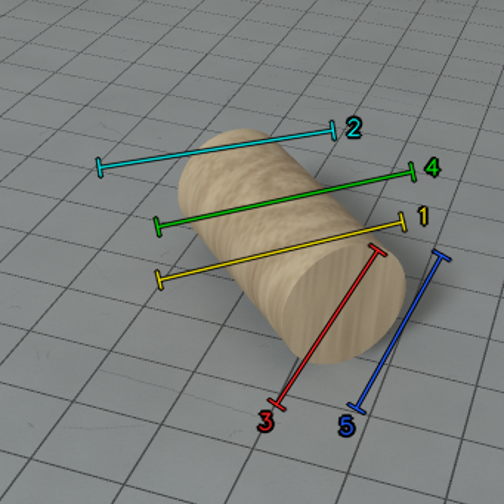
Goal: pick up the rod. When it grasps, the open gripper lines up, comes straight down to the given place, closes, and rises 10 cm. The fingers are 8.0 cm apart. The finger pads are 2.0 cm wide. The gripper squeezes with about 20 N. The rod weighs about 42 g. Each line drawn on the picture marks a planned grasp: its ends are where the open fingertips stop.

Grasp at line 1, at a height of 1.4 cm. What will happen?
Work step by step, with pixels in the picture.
Open fingertips: [159, 280] and [402, 221]
Way in: clear.
The fingers overlap it by 2.1 cm from their tips.
Width at the pads: 3.7 cm
Once gripped, the pads press on it about 5° from head-on.
Weight: about 42 g
Center of mass: [284, 239], 0.0 cm horizontally from the middle of where it's gripped
The pads can hold that.
Answer: It's held firmly, and lifts cleanly.
